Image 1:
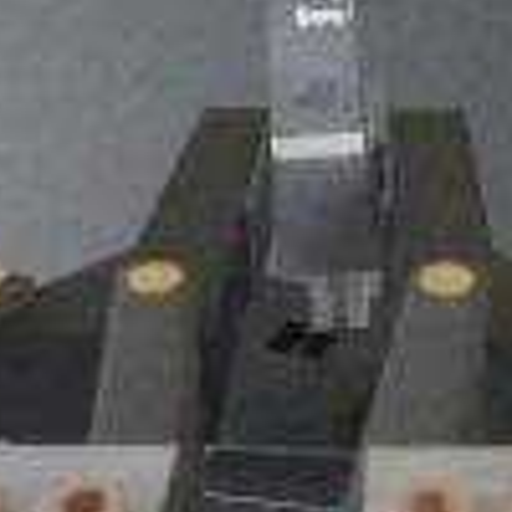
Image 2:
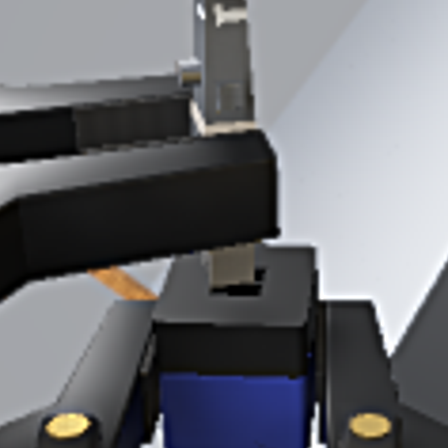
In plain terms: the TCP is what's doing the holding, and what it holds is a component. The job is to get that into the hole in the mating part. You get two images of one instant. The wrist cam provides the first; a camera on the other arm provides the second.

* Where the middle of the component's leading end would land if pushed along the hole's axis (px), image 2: (230, 301)
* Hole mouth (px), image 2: (238, 281)
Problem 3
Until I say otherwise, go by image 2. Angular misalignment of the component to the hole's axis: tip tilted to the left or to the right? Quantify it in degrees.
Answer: 1.1 degrees left
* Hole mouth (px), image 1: (304, 337)
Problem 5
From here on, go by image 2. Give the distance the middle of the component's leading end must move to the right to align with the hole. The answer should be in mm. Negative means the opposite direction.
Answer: 1.3
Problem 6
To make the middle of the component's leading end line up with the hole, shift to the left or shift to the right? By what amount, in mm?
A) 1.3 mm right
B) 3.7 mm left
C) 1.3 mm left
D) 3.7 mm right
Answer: A
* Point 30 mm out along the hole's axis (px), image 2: (228, 83)
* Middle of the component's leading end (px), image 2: (229, 275)
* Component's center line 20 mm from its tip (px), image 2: (224, 136)
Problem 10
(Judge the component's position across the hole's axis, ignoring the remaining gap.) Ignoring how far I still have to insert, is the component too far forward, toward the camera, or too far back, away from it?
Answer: It's too far forward.
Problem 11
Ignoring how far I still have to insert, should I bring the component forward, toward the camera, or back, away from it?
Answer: I should bring it back.
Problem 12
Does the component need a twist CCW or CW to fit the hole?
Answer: It needs a 19.7° twist CW.
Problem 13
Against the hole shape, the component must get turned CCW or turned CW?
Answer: CW
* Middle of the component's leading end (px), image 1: (342, 315)
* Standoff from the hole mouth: 4.2 mm
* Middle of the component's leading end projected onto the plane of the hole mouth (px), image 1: (343, 347)
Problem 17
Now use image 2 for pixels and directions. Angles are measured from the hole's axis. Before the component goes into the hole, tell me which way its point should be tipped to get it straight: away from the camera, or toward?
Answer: Away
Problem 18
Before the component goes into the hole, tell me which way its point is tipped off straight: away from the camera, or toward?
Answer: Toward
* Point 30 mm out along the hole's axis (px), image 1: (297, 99)
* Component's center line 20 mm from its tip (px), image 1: (326, 154)
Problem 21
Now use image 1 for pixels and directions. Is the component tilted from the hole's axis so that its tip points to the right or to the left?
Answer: Right
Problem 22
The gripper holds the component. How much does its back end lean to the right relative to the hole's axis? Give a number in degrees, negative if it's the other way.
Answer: -4.1
